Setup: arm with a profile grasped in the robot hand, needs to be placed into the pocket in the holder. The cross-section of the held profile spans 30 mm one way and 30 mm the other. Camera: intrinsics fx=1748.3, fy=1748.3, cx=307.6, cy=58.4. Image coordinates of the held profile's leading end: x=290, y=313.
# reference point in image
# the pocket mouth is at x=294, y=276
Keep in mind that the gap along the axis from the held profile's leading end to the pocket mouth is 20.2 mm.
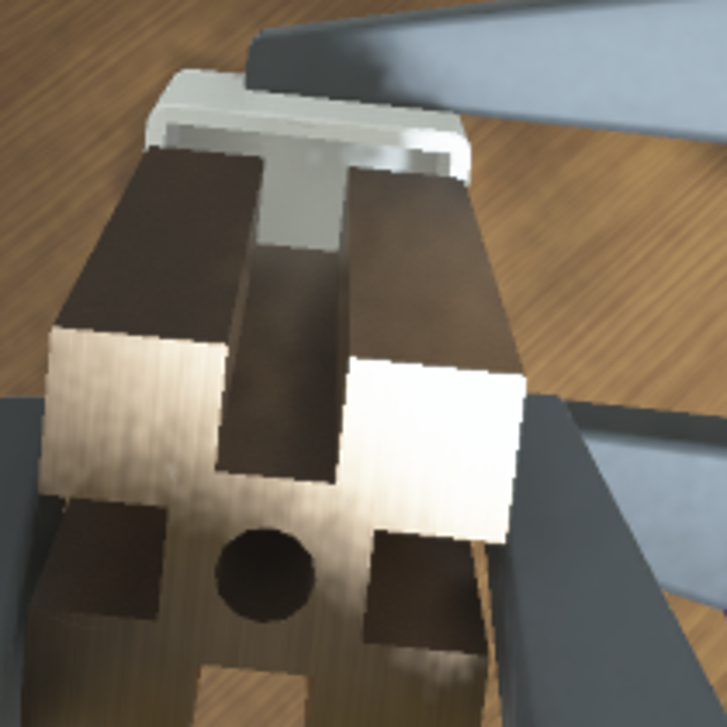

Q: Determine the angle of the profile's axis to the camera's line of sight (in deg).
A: 17 deg
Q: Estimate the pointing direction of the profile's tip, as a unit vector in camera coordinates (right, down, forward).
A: [0.02, -0.15, 0.99]
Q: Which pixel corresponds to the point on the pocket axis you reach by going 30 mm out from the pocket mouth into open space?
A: x=284, y=366
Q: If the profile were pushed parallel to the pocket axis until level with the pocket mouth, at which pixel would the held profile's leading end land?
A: x=296, y=258
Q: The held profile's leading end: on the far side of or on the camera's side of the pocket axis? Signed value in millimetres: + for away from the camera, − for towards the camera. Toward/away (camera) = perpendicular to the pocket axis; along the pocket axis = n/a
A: -2.0
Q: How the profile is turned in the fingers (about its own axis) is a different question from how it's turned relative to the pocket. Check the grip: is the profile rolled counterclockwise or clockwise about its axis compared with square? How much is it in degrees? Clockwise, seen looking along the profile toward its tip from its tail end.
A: clockwise, 7 deg
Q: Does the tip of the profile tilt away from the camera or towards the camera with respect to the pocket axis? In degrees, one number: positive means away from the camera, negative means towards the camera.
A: 0
